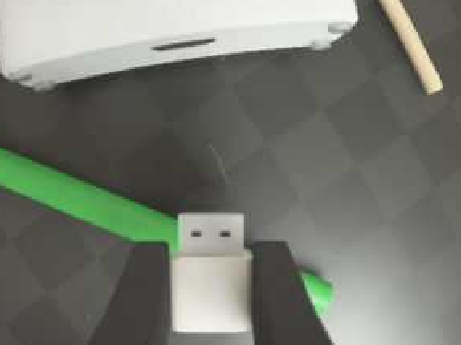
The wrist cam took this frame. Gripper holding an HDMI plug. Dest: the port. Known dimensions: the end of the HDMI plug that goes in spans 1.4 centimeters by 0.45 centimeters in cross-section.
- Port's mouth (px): x=183, y=44
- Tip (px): x=210, y=213
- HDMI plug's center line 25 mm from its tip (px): x=210, y=320
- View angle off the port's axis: 75.3°
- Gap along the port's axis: 40 mm
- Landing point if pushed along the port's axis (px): x=183, y=37

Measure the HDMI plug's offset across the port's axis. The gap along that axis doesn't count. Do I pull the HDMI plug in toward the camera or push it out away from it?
Push it out away from the camera, 7 mm.

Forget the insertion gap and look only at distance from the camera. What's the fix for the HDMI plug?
Move it away from the camera.

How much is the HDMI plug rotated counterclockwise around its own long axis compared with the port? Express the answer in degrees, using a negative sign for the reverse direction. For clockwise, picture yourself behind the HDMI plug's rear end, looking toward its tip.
2.0

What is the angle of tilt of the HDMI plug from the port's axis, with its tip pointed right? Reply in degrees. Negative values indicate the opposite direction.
8.5

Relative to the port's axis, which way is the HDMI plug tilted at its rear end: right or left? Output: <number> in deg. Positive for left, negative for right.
8.5
